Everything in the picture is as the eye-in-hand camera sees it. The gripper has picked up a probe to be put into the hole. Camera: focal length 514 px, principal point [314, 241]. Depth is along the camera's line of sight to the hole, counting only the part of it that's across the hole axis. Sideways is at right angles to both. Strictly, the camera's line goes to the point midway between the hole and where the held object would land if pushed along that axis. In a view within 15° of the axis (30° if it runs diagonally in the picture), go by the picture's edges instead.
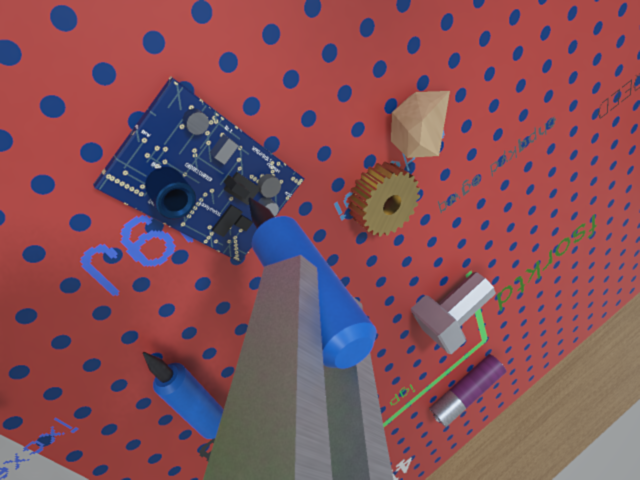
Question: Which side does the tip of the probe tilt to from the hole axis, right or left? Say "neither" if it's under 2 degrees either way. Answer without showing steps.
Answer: right
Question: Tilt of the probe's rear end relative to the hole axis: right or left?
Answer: left
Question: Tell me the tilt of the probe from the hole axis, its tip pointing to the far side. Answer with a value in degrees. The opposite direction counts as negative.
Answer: -5
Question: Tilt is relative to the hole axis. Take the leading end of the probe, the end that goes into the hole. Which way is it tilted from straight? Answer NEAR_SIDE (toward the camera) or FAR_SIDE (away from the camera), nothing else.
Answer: NEAR_SIDE
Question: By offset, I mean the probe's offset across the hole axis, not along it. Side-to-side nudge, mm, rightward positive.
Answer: -15.6 mm
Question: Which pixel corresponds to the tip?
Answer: [249, 198]
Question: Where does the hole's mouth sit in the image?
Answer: [176, 201]
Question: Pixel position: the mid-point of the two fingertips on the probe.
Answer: [315, 283]
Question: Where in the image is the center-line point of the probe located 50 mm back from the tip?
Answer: [340, 332]
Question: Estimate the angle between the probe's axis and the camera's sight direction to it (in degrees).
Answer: 41 degrees
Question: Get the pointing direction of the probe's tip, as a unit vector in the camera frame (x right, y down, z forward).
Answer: [-0.45, -0.60, 0.66]
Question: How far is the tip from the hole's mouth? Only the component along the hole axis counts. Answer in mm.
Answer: 11.1 mm
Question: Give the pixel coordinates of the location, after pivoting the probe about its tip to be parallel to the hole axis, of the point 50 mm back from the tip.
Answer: [352, 305]
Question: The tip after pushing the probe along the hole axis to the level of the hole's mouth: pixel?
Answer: [233, 182]
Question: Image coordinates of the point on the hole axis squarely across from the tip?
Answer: [190, 220]
